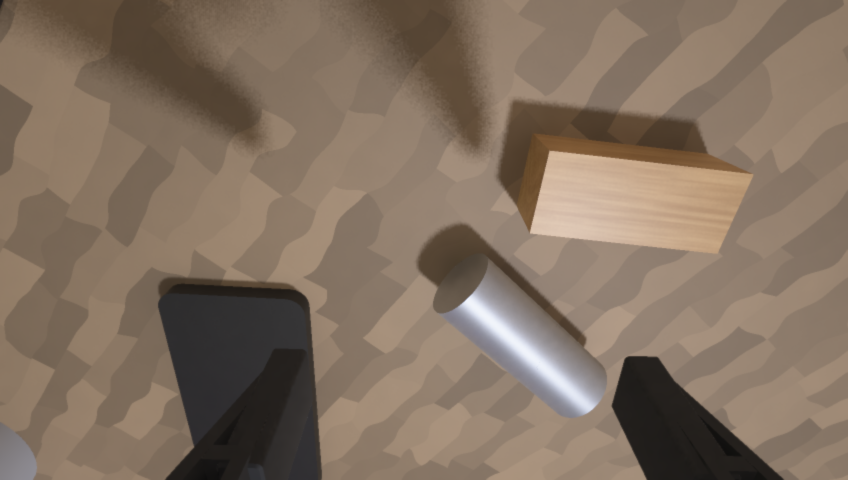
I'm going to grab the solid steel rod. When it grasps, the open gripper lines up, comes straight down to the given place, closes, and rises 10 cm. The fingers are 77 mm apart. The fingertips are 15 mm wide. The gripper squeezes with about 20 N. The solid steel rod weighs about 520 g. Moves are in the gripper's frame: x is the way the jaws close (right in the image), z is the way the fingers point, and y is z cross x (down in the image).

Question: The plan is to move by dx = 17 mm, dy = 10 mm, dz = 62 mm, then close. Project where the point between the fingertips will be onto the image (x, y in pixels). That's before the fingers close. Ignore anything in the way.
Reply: [494, 284]

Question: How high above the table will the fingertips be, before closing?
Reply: 29 mm

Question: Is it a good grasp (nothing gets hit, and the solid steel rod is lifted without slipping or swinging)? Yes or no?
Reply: No

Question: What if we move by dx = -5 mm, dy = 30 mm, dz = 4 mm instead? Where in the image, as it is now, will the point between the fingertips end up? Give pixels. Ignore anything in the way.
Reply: [440, 446]
